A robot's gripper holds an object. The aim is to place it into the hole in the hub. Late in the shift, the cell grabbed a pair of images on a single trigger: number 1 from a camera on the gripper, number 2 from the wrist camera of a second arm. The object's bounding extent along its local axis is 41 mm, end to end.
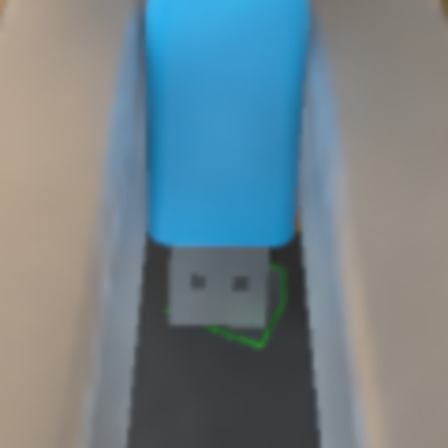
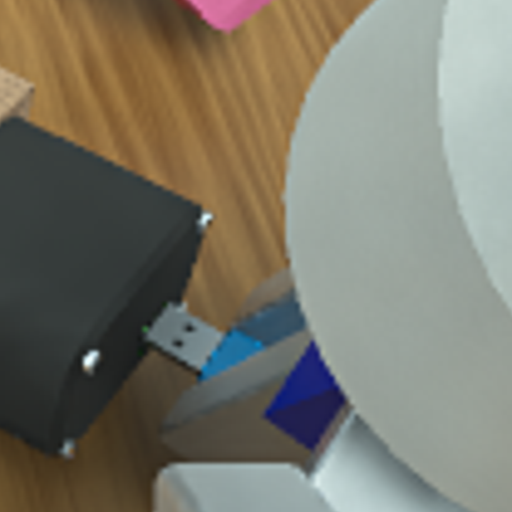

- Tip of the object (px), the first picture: x=217, y=291
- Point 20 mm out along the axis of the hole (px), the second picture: x=251, y=384

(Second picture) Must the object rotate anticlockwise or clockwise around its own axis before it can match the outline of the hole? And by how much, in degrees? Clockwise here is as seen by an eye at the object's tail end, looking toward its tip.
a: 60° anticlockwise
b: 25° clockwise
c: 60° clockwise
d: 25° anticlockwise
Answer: b

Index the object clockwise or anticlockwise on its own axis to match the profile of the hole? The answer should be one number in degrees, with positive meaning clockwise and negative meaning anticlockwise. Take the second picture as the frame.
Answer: 25

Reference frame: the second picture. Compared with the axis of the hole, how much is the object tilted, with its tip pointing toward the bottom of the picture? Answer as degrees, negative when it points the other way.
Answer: -3
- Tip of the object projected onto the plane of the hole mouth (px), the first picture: x=217, y=295

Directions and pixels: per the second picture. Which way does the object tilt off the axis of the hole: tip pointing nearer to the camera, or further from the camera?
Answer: Further

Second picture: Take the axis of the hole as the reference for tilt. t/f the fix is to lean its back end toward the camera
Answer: false
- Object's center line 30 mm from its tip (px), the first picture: x=226, y=33
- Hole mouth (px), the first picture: x=233, y=293
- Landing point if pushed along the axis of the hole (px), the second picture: x=154, y=325
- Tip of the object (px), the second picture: x=157, y=326
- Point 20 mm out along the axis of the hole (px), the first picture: x=223, y=123
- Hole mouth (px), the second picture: x=150, y=331

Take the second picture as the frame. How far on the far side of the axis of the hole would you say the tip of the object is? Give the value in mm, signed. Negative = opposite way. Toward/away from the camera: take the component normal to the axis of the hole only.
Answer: 0.3
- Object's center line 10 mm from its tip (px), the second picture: x=205, y=354
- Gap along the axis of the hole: 0.5 mm
